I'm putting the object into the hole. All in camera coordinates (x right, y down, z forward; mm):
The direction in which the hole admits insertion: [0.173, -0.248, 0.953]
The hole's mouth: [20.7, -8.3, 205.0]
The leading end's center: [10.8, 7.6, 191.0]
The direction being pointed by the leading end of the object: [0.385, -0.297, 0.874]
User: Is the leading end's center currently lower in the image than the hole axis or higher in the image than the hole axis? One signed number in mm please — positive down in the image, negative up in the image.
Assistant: 11.9
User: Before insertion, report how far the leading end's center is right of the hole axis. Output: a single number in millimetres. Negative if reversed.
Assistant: -6.7
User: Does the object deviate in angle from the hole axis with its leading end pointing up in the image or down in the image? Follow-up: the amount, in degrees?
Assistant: 3.9 degrees up
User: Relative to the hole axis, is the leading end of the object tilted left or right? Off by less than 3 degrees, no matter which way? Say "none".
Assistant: right
